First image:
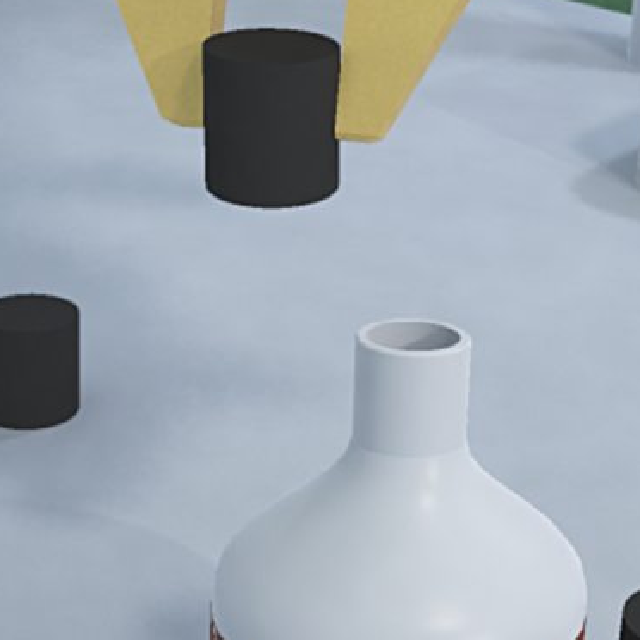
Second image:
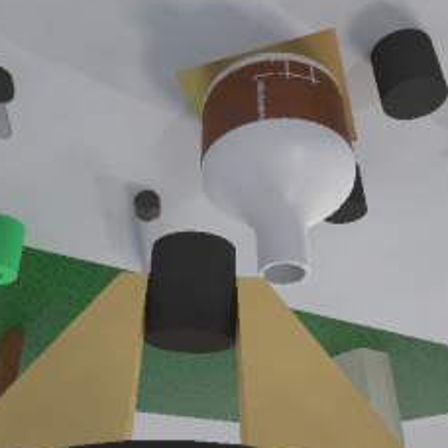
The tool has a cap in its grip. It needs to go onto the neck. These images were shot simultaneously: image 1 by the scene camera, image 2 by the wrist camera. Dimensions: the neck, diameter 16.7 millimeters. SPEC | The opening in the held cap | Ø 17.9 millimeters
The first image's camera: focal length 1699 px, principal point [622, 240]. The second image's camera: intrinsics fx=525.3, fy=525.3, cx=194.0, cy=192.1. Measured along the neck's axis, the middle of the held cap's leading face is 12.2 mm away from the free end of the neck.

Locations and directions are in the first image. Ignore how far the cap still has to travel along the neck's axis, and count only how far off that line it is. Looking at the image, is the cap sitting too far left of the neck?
Yes

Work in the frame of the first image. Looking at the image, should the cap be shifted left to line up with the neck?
No

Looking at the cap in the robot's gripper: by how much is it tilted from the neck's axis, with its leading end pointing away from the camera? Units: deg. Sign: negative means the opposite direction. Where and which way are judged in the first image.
+7

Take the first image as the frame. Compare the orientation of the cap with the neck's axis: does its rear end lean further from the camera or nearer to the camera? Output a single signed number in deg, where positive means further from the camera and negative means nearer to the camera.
-7

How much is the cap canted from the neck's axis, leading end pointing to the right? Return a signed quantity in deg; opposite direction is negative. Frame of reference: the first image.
+1

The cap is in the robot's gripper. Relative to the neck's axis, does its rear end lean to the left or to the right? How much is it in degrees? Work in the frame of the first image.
1° left

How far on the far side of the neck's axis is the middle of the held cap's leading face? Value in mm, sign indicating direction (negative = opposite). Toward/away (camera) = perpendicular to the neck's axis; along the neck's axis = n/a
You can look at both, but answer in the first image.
+38.1

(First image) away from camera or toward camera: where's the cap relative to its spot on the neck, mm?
away from camera, 38.1 mm
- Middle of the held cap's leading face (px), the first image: [272, 186]
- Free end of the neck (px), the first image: [413, 335]
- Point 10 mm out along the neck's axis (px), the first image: [416, 269]
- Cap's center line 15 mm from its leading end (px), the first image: [272, 97]
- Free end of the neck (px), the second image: [283, 274]
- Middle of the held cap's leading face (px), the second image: [193, 249]
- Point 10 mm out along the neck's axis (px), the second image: [286, 303]
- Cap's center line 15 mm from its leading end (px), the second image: [191, 306]
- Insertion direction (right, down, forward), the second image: [0.04, -0.79, 0.61]
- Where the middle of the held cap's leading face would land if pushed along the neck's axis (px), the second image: [195, 210]
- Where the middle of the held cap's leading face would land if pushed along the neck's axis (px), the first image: [271, 259]
